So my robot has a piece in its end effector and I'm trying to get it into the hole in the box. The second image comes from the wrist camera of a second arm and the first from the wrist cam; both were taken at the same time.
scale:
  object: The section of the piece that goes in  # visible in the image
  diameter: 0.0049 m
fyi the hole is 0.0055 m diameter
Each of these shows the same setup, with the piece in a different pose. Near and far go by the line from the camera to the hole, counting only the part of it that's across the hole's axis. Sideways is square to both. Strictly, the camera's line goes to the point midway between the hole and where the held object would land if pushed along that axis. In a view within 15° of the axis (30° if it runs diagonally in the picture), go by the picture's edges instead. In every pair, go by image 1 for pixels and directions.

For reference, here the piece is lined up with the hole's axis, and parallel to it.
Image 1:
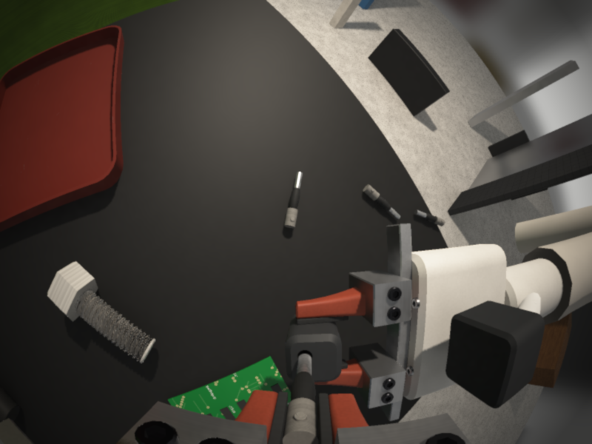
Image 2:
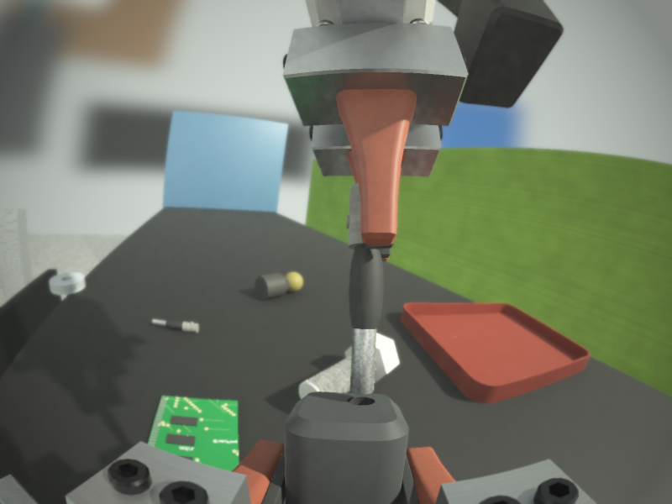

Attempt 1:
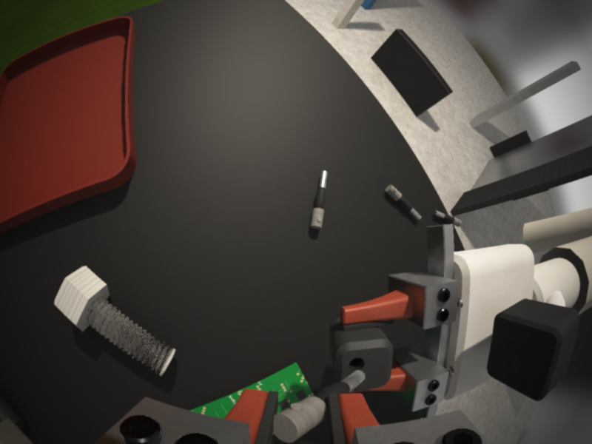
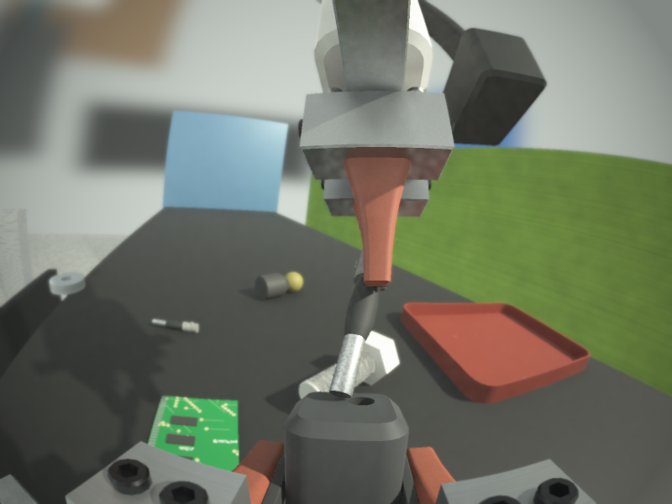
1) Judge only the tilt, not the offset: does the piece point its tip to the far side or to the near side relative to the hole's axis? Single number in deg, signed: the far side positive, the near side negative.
23
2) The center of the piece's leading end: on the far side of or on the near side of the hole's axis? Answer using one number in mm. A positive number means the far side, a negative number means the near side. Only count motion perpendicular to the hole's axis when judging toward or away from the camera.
4.3
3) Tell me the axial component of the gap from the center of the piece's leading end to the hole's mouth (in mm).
1.5 mm
